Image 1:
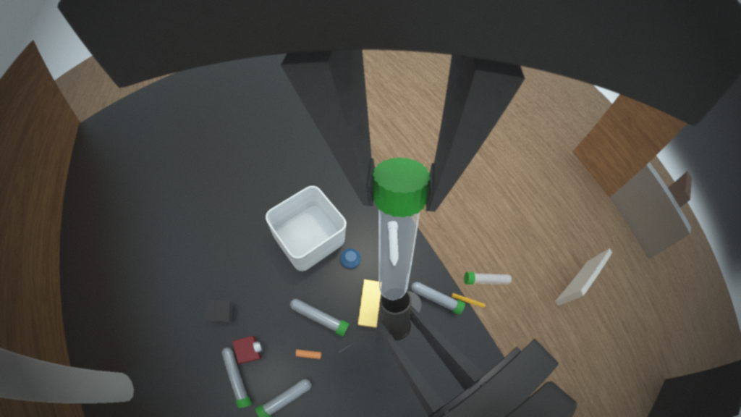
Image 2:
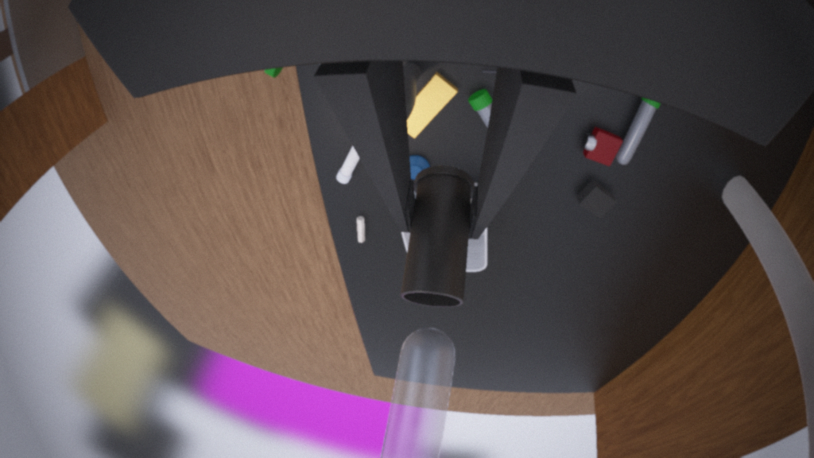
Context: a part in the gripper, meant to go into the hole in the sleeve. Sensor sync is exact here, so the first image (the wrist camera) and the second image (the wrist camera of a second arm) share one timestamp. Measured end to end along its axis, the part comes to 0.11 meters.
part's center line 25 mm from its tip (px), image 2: (421, 392)
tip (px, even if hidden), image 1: (392, 292)
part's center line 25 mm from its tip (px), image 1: (394, 274)
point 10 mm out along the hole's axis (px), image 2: (428, 325)
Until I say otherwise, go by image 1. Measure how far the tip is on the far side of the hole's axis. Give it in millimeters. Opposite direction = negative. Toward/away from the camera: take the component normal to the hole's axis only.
0.8
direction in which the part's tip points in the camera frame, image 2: [0.17, -0.86, 0.48]
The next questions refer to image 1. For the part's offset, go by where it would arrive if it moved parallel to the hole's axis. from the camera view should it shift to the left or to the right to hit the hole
to the right
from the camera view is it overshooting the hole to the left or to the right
to the left
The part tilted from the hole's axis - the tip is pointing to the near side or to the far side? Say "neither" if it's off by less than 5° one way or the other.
neither
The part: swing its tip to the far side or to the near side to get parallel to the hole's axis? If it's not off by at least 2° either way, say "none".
near side
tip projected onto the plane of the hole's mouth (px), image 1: (392, 299)
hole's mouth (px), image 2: (431, 300)
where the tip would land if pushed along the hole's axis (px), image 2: (435, 301)
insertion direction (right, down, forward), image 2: [0.14, -0.89, 0.42]
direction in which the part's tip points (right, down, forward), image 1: [0.02, 0.70, 0.71]
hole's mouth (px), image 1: (395, 300)
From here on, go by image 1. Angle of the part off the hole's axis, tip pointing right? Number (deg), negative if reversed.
-3.4
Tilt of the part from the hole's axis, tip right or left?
left
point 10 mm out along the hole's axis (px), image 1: (395, 293)
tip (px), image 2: (432, 329)
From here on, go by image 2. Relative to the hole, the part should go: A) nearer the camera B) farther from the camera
A
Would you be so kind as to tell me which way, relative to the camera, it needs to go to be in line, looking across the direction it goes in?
Toward the camera
